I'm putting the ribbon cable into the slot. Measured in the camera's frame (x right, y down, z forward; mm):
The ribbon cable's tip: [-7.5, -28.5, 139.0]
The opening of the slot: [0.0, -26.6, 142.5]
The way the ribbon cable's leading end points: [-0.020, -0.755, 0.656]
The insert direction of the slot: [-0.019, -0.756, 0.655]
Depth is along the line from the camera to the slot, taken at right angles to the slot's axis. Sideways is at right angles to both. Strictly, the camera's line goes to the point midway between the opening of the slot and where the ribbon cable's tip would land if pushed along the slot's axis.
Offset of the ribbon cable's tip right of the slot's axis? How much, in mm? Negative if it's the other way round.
-7.5
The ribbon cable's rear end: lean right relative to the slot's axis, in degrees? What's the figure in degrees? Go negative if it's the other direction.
0.1
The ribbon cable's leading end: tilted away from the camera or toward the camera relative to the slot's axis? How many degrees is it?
away, 0.1°
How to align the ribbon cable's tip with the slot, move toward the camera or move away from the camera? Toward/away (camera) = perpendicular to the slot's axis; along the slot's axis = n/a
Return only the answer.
away
